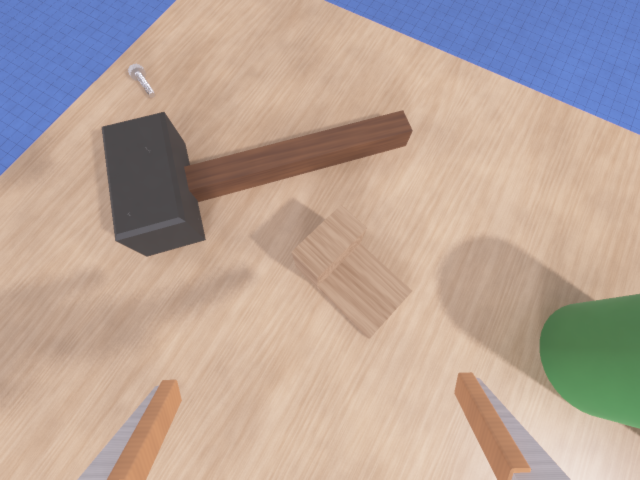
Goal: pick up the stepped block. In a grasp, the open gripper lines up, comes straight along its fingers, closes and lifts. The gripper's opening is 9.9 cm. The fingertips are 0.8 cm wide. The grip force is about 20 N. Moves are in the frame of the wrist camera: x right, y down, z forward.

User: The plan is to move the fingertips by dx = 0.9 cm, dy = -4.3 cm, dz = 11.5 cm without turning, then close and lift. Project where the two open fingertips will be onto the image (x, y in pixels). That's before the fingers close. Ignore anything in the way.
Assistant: [262, 254] and [400, 251]

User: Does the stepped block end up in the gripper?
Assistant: Yes

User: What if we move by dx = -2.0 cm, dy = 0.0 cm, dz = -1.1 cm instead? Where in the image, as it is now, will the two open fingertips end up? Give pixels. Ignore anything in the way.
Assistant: [104, 405] and [409, 397]

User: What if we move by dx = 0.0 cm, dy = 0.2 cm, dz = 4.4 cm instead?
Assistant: [219, 351] and [417, 346]

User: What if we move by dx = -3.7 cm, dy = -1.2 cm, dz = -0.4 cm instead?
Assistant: [67, 359] and [355, 352]

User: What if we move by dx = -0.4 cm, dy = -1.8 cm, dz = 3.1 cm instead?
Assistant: [201, 317] and [418, 313]

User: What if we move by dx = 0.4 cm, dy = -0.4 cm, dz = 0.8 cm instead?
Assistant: [200, 368] and [458, 362]

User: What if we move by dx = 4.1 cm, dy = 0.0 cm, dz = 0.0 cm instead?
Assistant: [294, 389] and [568, 382]

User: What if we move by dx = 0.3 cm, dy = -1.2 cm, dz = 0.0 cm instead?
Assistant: [187, 355] and [463, 348]

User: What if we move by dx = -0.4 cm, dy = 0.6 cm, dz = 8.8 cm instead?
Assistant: [234, 333] and [390, 330]
